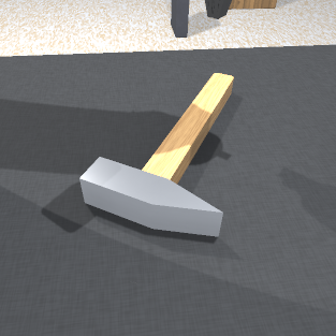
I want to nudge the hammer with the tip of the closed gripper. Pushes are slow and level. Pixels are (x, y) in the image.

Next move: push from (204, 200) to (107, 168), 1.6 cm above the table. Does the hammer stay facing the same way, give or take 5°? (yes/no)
no
